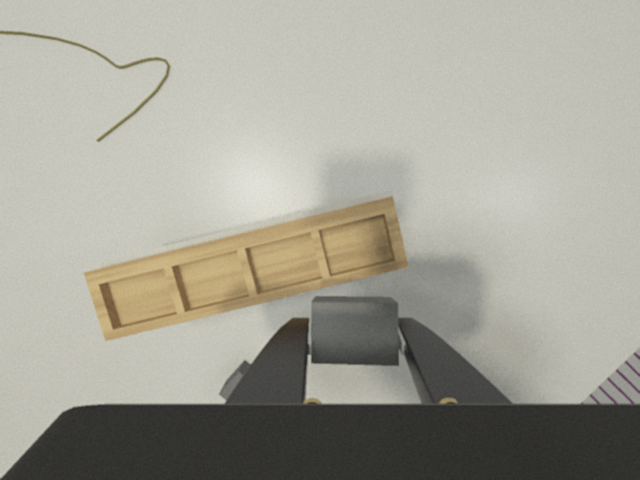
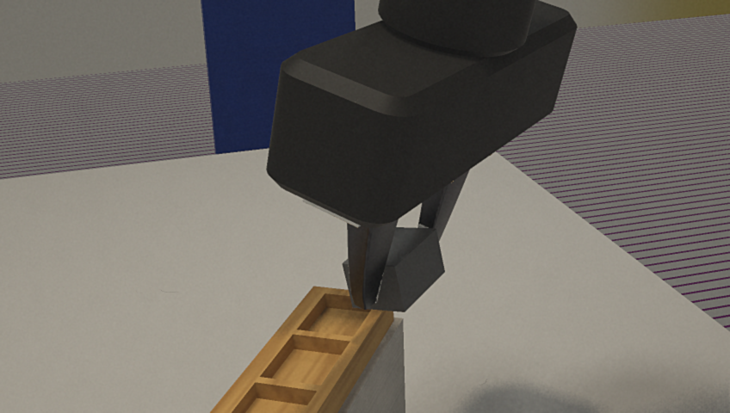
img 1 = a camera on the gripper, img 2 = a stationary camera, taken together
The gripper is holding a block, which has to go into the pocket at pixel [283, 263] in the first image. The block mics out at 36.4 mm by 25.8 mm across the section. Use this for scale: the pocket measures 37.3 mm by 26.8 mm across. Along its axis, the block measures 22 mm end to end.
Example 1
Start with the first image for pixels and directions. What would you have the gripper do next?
Swing the block's back end 5° to the right and 9° toward the bottom of the picture, pivoting on its leading end. Turn it 14° anticlockwise, as seen from its back end. Move the block 35.7 mm to the left and 25.7 mm toward the top of the picture. Then push it straight in.

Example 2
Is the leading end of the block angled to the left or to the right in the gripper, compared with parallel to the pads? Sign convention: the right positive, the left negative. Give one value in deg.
4
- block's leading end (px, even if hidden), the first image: (352, 323)
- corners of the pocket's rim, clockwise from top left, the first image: (244, 248), (310, 231), (322, 278), (257, 294)
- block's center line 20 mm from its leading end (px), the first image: (354, 332)
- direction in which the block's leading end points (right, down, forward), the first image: [0.07, 0.07, 1.00]
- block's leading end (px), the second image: (399, 290)
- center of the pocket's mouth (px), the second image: (306, 358)
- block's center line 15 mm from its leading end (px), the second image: (392, 258)
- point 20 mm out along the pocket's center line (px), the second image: (303, 316)
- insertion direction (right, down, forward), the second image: [0.04, 0.93, 0.36]
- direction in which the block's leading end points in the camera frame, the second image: [0.21, 0.92, 0.34]
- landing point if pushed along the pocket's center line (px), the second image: (401, 335)
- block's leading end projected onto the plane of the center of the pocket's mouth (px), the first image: (348, 308)

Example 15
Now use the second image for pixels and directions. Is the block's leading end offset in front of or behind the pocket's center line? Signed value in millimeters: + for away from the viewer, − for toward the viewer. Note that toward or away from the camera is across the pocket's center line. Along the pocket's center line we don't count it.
15.7

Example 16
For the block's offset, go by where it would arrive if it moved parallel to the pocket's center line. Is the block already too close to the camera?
No

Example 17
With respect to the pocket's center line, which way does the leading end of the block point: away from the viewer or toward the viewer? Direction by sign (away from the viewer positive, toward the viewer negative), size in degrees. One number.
-1
